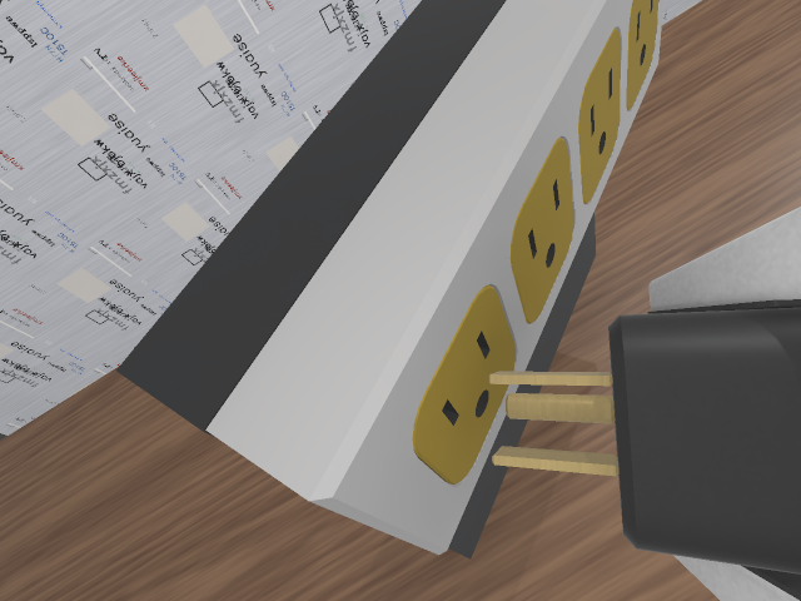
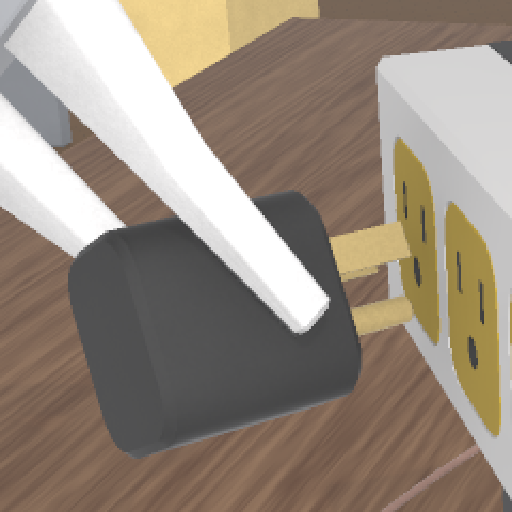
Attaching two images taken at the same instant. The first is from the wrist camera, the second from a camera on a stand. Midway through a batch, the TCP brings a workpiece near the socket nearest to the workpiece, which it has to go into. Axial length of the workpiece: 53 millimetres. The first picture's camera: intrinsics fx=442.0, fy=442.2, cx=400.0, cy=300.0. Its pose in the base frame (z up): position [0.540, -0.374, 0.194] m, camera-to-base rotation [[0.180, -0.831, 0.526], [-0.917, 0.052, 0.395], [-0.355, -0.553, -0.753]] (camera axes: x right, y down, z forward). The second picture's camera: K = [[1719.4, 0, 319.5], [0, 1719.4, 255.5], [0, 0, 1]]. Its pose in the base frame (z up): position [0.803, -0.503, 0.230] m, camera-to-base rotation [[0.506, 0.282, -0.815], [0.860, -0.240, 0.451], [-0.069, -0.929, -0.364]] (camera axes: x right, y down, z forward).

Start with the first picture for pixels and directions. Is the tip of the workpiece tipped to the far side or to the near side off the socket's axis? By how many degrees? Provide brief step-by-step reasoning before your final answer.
If it were straight, the workpiece would be seen about 73° from end-on
It's seen about 78° from end-on
Its tail end leans 78 - 73 = 5° to the far side, so its tip points to the near side
=> Near side, 5 deg

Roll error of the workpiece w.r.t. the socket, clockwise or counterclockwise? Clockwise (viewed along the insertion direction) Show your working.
Across its tip, its midline runs from (498, 370) to (502, 451)
Matched to the socket, that would run from (503, 374) to (498, 451)
So it's rolled about 30° counterclockwise
=> Counterclockwise

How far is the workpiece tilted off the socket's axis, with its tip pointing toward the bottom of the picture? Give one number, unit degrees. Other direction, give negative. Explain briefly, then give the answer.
Tip at (500, 410)
30 mm back along its center line: (702, 419)
If it were straight, that would be at (699, 488)
The difference has a component of 67.3 px toward the top of the picture
At about 6.96 px/mm, that's 67.3 / 6.96 = 9.7 mm
Its tail end leans asin(9.7 / 30) = 19° that way, so its tip points toward the bottom of the picture
=> 19

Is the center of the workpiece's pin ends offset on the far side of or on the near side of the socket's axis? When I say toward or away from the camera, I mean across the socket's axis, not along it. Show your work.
The first picture: tip at (500, 410), socket at (474, 390)
The second picture: tip at (397, 275), socket at (415, 240)
Let g be the gap along the axis, d the offset away from the first picture's camera, and s the offset downward in the first picture
s ≈ 1.6 mm
In the first picture it looks 5.4 mm out along the axis: 0.94 g + 0.35 d = 5.4
In the second picture it looks 5.7 mm across the axis (down is positive): 1.0 d - 0.09 s = 5.7
Solving: g = 3.6 mm, d = 5.8 mm
=> Far side
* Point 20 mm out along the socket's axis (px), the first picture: (597, 437)
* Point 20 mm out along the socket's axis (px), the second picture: (301, 255)
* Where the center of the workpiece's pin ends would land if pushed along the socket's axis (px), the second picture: (417, 272)
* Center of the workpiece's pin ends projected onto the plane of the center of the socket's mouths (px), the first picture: (482, 403)
